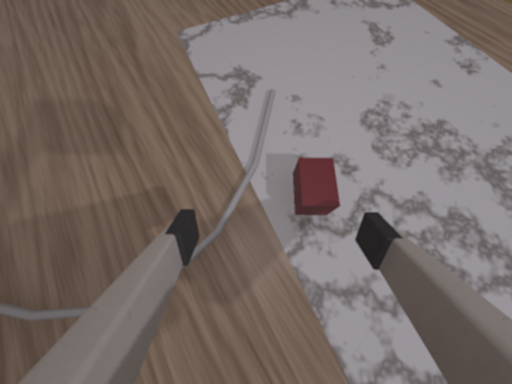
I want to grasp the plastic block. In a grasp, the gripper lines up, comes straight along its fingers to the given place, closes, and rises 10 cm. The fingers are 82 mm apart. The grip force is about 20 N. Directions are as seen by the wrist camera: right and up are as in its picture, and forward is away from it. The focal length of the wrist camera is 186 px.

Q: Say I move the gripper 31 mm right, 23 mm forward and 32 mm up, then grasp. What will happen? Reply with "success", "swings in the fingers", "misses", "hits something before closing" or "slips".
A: success

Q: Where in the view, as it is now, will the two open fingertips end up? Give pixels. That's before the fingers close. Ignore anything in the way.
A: (258, 166) and (388, 168)

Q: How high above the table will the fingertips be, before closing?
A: 20 mm
